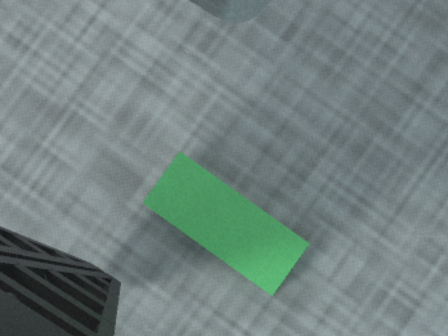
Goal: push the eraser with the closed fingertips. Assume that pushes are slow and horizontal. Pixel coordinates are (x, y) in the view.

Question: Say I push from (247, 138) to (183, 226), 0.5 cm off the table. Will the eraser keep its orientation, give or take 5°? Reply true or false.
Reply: false
